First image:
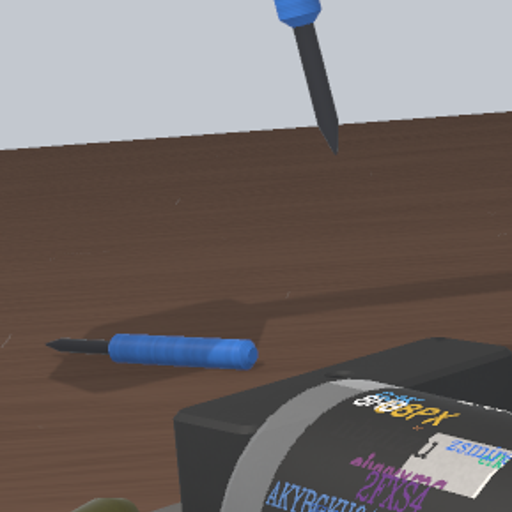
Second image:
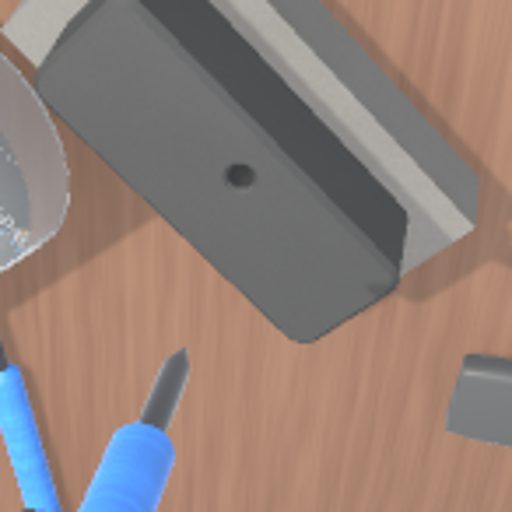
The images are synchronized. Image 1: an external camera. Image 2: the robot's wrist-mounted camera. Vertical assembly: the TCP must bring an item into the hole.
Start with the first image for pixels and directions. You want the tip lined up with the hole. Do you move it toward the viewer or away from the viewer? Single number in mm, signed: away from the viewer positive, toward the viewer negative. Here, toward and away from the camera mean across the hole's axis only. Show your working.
The first image: tip at [336, 154], hole at [339, 374]
The second image: tip at [184, 348], hole at [240, 178]
Let g be the gap along the axis, d the offset away from the first image's camera, and s the offset to the right in the first image
s ≈ 3.2 mm
In the first image it looks 42.2 mm out along the axis: 0.97 g + 0.23 d = 42.2
In the second image it looks 0.3 mm across the axis (right is positive): 0.94 d + 0.35 s = 0.3
Solving: g = 43.7 mm, d = -0.9 mm
Answer: 0.9
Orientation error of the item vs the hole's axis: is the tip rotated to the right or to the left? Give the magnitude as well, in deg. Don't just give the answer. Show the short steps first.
Tip at [336, 154]
20 mm back along its center line: [310, 55]
If it were straight, that would be at [327, 52]
The difference has a component of 16.6 px to the left
At about 5.19 px/mm, that's 16.6 / 5.19 = 3.2 mm
Its rear end leans asin(3.2 / 20) = 9° that way, so its tip points to the right
Answer: right, 9°
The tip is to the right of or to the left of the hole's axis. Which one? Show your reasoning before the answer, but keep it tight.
Tip at [336, 154], hole at [339, 374]
Gap along the axis ≈ 43.5 mm
Pushed straight in, it lands at [355, 373]
Its miss has a component of 16.4 px to the right
Scale that way ≈ 5.12 px/mm
Offset = 16.4 / 5.12 = 3.2 mm
Answer: right
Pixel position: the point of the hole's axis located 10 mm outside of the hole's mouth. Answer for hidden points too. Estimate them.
[334, 324]
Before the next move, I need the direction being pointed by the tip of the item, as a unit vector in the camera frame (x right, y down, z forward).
[0.24, 0.97, 0.07]
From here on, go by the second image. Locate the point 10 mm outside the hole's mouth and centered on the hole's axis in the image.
[229, 209]
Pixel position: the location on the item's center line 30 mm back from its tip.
[138, 459]
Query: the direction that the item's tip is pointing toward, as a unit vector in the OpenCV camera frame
[0.22, -0.53, 0.82]
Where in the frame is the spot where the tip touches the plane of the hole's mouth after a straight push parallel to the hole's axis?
[236, 195]
